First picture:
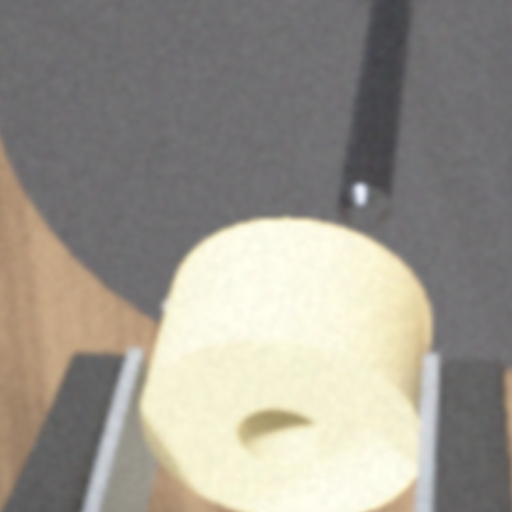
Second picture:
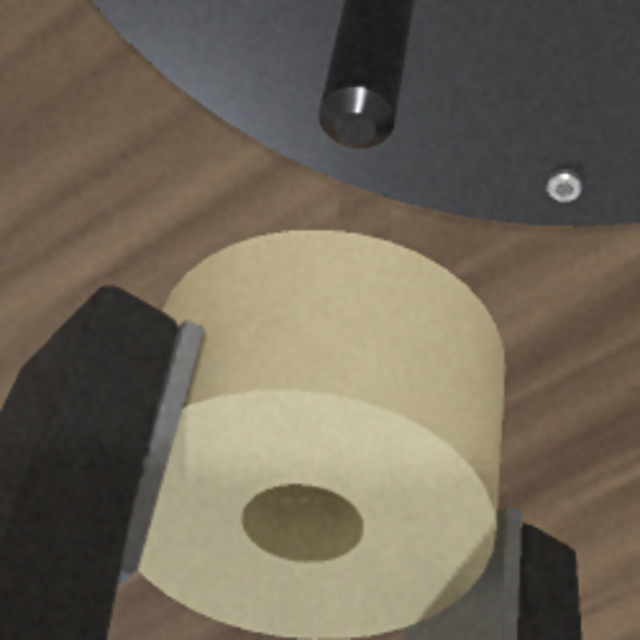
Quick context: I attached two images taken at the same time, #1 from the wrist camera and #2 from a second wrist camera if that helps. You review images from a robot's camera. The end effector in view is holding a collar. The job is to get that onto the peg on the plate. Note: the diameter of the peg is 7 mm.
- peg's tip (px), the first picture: (363, 215)
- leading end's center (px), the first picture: (300, 316)
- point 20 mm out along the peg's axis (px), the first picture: (348, 329)
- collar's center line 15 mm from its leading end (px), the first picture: (283, 422)
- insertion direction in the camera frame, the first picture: [0.00, -0.62, 0.78]
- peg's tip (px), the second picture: (354, 128)
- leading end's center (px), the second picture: (332, 358)
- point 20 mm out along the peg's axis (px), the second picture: (325, 277)
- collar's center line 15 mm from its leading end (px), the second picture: (306, 502)
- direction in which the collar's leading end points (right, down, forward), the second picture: [0.00, -0.62, 0.78]
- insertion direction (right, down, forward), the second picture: [0.00, -0.62, 0.78]
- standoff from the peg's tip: 22.7 mm
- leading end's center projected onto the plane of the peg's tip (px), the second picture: (363, 185)
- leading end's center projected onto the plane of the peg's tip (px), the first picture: (323, 186)
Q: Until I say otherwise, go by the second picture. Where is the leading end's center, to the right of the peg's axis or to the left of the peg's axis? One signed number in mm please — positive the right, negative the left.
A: +1.8
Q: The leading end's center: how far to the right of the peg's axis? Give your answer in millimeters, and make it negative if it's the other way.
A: +1.8
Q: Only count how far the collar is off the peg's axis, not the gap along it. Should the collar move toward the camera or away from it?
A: toward
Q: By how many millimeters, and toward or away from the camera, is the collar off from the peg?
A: 6.3 mm away from the camera.
